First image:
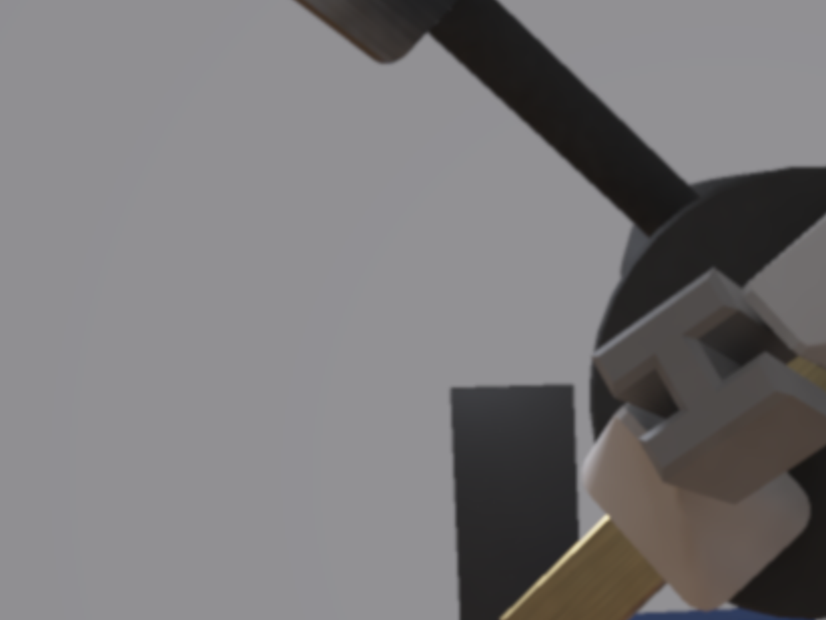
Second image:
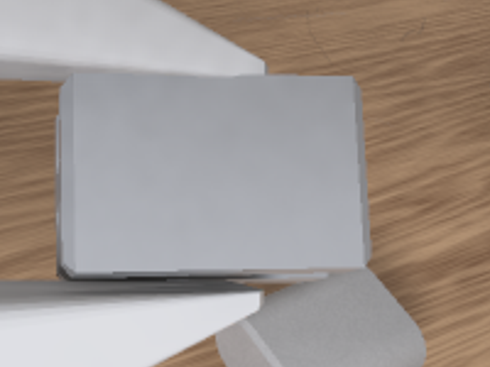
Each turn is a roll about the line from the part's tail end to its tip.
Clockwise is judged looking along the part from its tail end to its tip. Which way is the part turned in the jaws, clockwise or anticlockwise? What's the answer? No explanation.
anticlockwise

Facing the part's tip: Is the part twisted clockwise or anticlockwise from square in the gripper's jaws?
clockwise

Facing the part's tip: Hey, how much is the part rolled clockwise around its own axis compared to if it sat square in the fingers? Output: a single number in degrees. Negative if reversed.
10
